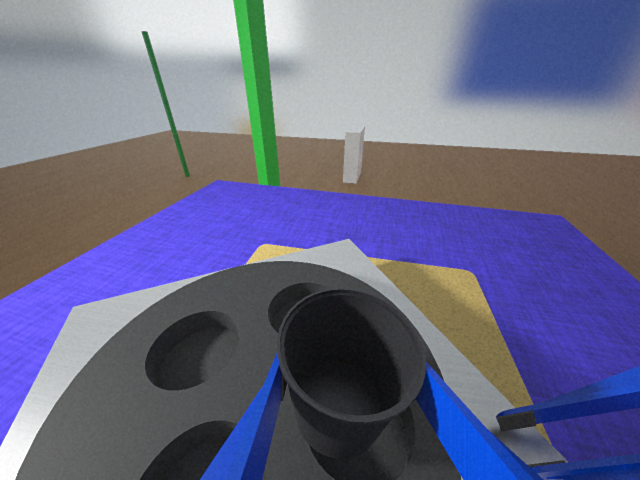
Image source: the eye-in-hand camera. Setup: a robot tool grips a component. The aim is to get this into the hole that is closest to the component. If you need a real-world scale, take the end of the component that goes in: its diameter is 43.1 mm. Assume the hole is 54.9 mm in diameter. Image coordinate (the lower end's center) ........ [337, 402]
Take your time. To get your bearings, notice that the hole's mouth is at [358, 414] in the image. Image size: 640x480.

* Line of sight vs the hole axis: 23 degrees
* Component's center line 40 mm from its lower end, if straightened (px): [341, 354]
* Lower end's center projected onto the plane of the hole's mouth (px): [336, 411]
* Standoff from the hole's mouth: 10 mm

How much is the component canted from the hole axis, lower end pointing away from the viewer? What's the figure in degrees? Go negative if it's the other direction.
-2
